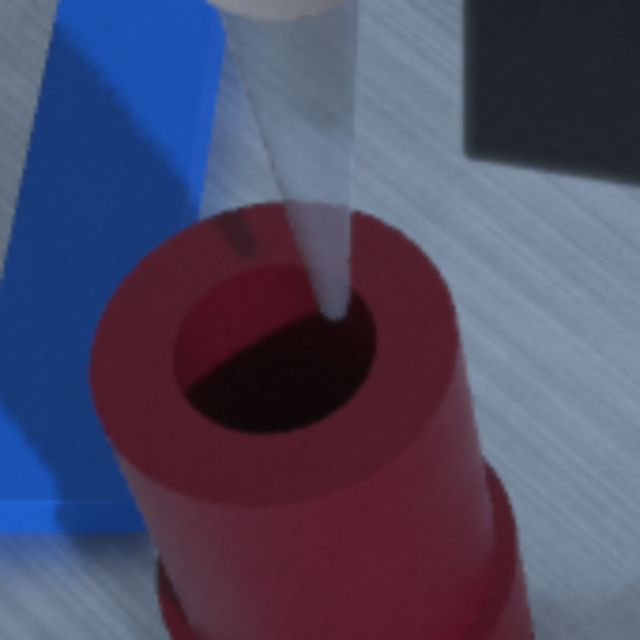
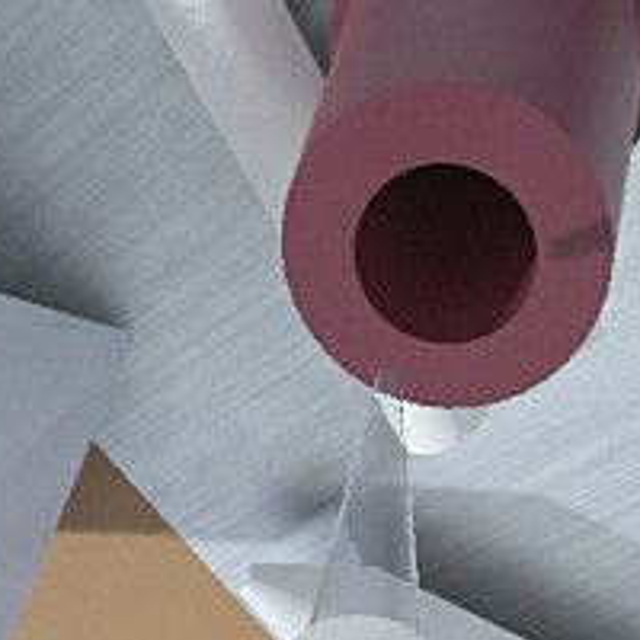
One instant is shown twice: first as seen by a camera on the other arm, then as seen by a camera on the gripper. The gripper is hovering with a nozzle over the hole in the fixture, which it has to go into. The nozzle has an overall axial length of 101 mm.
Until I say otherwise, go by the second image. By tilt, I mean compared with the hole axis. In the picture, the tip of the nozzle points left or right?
left
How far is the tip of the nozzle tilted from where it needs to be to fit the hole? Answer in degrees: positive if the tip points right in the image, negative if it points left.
-6°
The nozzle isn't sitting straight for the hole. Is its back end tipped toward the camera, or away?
Away
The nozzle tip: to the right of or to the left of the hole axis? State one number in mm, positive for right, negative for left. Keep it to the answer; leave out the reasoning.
-2.1
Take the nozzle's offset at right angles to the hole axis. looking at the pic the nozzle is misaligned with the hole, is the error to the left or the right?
to the left
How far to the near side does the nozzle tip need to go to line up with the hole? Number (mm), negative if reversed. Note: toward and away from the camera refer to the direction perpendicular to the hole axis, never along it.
+6.2
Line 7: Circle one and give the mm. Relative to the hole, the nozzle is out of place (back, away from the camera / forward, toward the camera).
Back, away from the camera, 6.2 mm
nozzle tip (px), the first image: [333, 309]
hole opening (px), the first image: [275, 347]
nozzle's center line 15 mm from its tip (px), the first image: [313, 169]
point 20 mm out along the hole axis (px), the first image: [228, 193]
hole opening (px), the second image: [444, 257]
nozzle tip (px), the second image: [388, 377]
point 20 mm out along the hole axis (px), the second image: [409, 401]
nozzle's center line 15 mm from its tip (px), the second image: [377, 498]
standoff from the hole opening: 8.9 mm
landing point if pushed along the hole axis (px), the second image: [404, 316]
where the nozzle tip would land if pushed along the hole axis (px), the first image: [350, 373]
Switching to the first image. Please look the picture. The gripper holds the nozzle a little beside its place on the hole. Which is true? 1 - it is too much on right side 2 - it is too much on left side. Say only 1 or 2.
1
